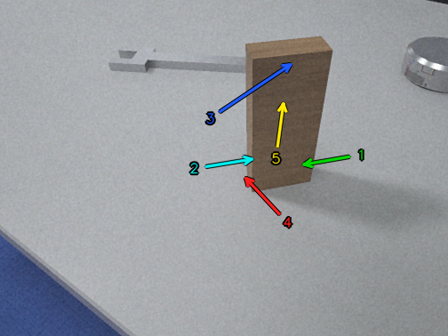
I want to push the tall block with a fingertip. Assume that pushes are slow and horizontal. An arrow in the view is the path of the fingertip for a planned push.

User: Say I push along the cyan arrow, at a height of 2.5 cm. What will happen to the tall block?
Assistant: It slides along with almost no turn.
